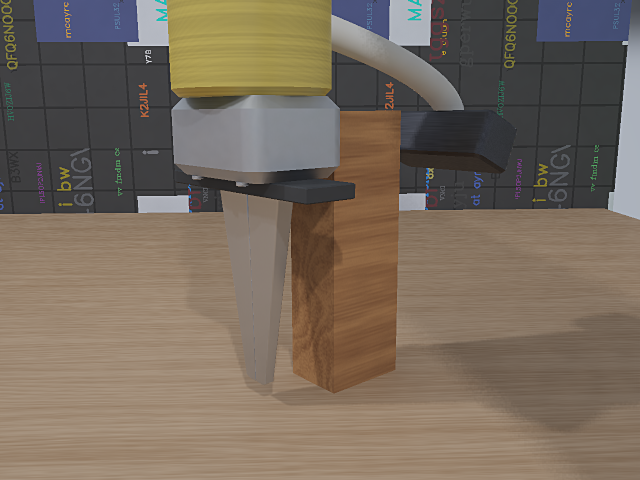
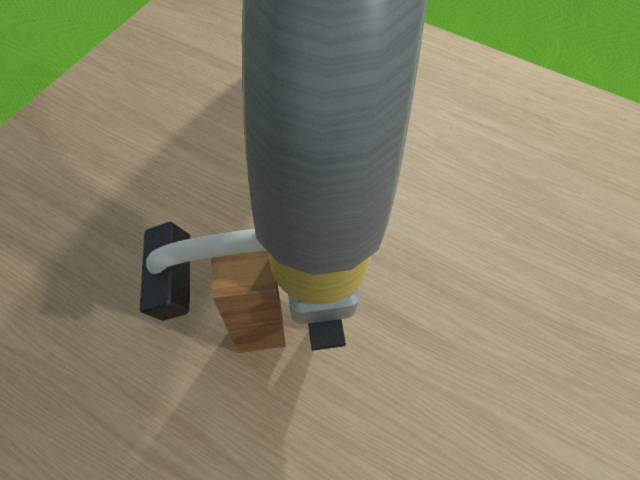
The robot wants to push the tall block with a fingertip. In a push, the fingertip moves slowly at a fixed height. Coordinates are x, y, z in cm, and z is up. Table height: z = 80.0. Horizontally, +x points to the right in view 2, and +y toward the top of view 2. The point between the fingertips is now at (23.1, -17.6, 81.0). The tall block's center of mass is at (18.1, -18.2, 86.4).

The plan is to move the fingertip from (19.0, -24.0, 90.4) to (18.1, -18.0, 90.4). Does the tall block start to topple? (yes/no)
yes
